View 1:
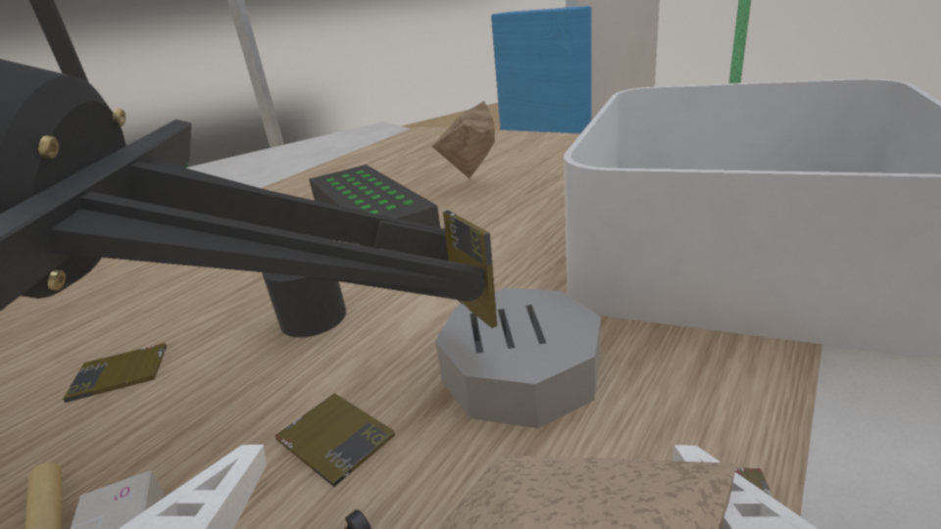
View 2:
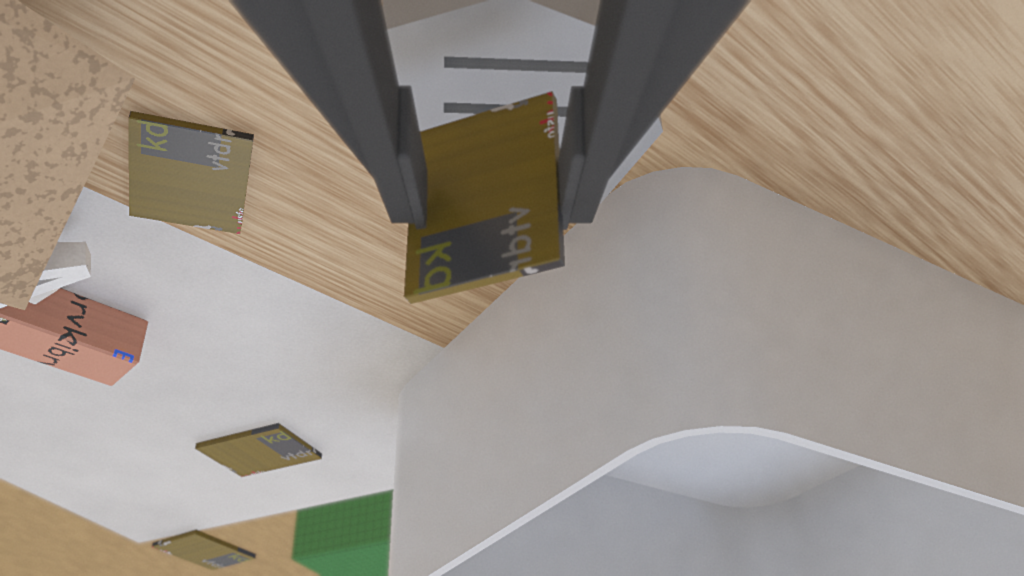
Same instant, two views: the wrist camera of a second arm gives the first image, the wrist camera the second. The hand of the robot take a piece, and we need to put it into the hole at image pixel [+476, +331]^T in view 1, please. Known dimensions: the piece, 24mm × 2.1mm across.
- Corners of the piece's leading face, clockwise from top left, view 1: (453, 297), (458, 295), (497, 326), (492, 329)

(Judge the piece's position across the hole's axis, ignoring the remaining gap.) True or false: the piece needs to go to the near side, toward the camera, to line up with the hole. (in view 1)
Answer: False
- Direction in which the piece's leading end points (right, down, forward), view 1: [0.09, 0.88, 0.46]
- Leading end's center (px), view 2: (483, 115)

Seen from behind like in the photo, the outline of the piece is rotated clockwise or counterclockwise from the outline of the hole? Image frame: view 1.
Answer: counterclockwise

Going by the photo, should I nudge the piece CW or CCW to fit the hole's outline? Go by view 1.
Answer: Nudge it 26° CW.
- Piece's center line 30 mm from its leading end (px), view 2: (482, 271)

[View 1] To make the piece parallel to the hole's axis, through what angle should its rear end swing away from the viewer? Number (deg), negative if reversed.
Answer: 0
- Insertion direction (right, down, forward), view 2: [-0.01, -0.82, 0.57]
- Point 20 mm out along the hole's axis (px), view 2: (519, 154)
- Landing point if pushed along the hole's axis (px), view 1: (477, 341)

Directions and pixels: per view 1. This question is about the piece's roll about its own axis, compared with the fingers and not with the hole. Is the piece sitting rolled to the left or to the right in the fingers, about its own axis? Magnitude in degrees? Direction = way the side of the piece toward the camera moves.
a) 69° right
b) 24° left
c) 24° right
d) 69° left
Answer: c
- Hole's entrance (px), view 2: (517, 64)
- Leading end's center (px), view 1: (474, 311)
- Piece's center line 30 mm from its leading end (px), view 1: (465, 227)
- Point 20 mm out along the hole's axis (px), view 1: (469, 281)
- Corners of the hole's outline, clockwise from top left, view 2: (444, 56), (592, 61), (590, 73), (443, 67)
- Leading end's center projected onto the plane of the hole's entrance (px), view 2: (484, 63)

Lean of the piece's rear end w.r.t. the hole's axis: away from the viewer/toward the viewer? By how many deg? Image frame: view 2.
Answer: Away, 1°

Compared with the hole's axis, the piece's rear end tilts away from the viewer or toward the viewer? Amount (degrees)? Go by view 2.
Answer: Away, 1°
